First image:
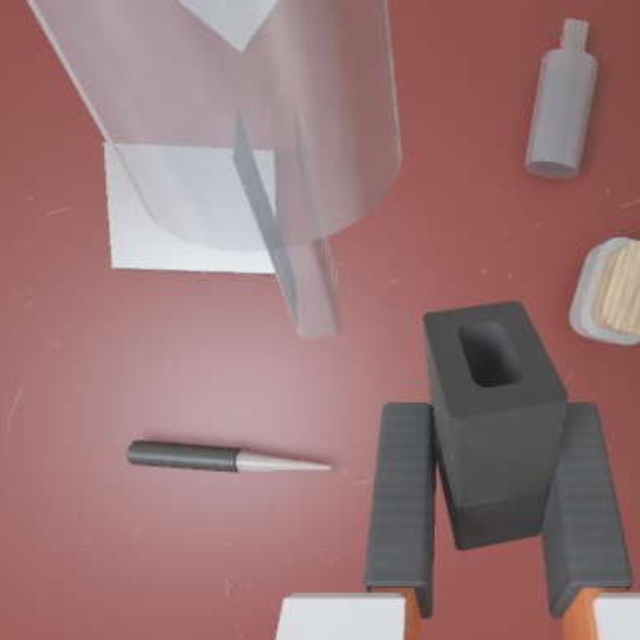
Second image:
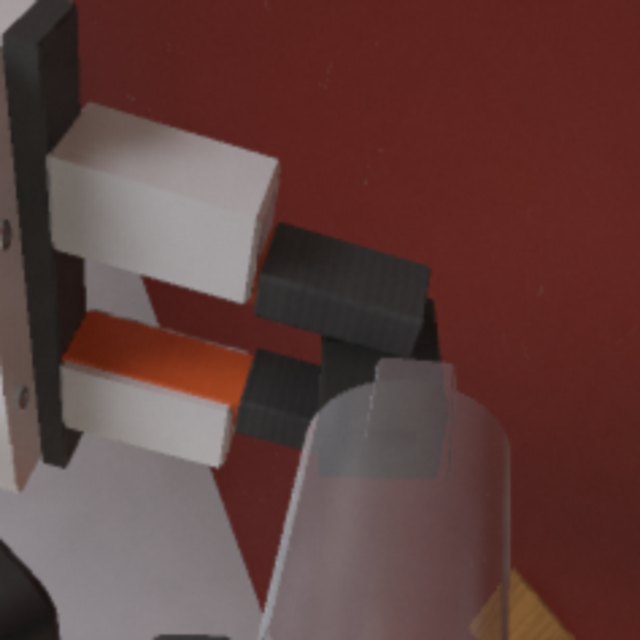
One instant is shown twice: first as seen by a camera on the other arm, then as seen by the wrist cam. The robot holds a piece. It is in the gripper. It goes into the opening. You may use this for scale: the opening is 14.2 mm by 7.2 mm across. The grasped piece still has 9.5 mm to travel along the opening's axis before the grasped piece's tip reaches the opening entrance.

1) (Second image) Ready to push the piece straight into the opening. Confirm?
Not yet. Tilt the piece's rear end 7 degrees right, pivoting on its tip. Shift the piece 6.8 mm left and 21.5 mm away from the camera. Then slide it straight in.
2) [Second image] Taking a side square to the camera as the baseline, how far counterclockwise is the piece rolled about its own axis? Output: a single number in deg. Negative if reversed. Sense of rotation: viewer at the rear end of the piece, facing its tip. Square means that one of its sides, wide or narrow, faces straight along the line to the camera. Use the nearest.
0
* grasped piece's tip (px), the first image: [319, 305]
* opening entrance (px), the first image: [489, 352]
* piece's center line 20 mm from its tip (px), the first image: [272, 152]
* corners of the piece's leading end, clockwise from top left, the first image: [297, 278], [336, 273], [342, 333], [300, 340]
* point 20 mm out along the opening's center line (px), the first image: [493, 220]
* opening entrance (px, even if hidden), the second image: [381, 445]
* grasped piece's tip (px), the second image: [416, 374]
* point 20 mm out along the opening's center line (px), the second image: [384, 523]
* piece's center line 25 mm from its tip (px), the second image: [403, 482]
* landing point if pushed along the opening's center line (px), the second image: [413, 339]
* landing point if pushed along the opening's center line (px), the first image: [333, 359]
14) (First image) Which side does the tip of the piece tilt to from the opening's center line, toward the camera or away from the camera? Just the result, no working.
away
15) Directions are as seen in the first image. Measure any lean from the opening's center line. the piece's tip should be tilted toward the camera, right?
yes
